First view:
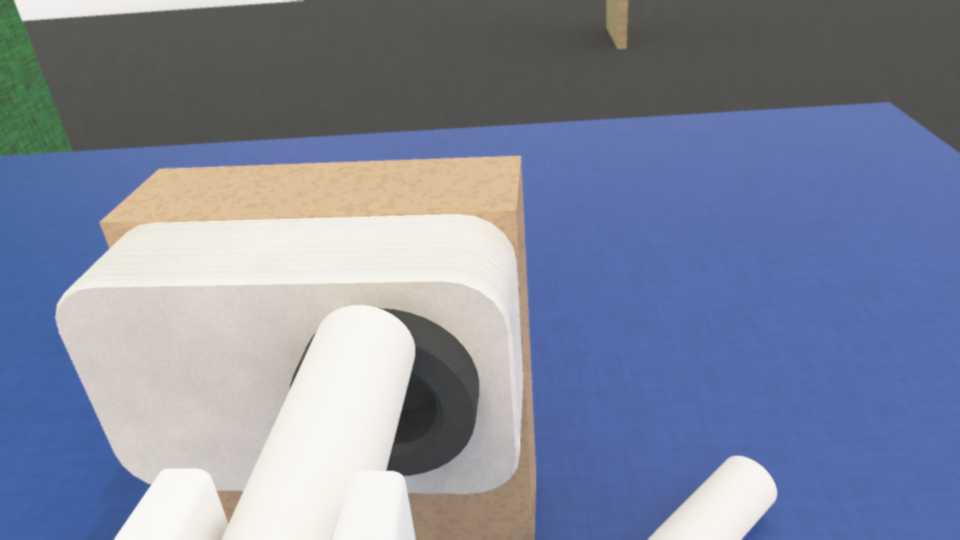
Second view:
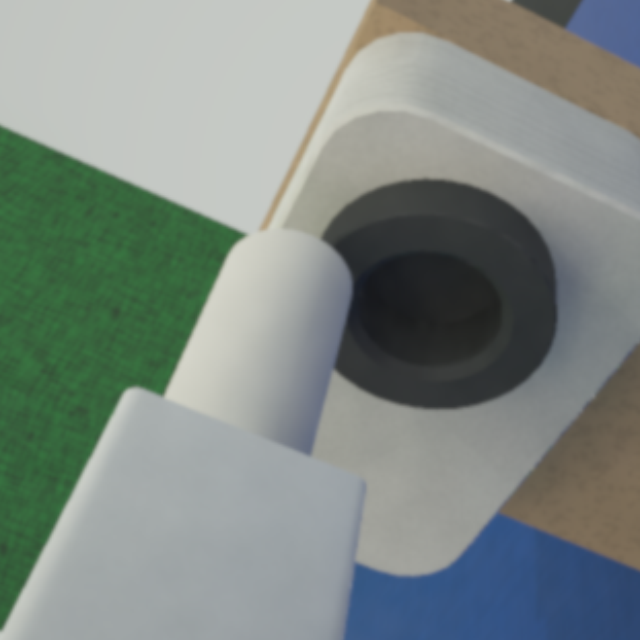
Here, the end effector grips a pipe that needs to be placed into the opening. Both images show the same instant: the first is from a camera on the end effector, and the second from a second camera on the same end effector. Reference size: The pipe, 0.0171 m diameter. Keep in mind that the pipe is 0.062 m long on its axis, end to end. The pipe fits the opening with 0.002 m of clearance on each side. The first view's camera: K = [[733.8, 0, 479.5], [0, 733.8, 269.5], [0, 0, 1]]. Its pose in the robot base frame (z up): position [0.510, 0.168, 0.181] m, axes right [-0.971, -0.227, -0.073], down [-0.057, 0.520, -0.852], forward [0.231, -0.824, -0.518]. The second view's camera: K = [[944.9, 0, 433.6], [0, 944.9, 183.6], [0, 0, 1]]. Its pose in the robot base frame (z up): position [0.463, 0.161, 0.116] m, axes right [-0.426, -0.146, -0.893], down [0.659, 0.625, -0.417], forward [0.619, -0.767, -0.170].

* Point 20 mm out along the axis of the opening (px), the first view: (358, 491)
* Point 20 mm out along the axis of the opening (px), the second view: (415, 421)
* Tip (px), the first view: (365, 346)
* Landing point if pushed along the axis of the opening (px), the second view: (299, 251)
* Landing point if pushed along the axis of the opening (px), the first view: (373, 323)
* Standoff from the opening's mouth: 6.9 mm
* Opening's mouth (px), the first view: (381, 411)
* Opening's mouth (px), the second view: (429, 318)
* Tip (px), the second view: (288, 282)
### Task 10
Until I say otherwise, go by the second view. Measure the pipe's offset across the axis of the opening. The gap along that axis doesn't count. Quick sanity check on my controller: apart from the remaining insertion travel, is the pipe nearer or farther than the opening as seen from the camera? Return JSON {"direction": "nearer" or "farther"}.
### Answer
{"direction": "nearer"}
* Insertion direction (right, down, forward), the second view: [0.08, -0.52, 0.85]
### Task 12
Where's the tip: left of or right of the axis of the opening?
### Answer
Left
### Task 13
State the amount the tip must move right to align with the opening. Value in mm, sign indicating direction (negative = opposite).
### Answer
20.0
